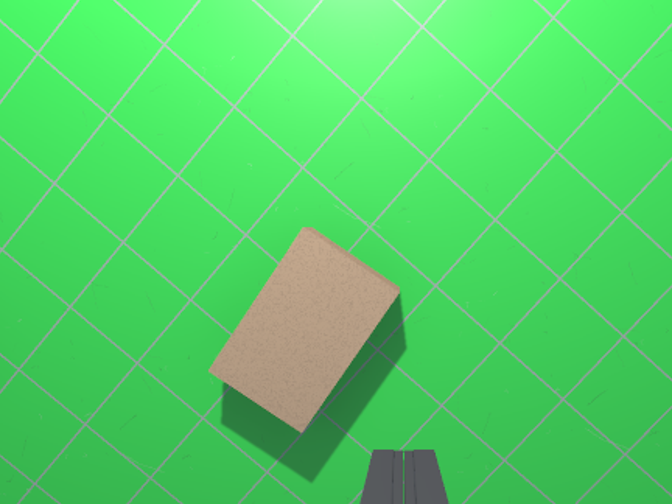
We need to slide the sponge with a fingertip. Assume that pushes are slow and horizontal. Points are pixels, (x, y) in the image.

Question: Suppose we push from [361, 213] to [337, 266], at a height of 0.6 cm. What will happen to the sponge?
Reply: It slides along with almost no turn.

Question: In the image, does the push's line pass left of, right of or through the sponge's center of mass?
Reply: Through it

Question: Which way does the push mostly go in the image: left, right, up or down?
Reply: down
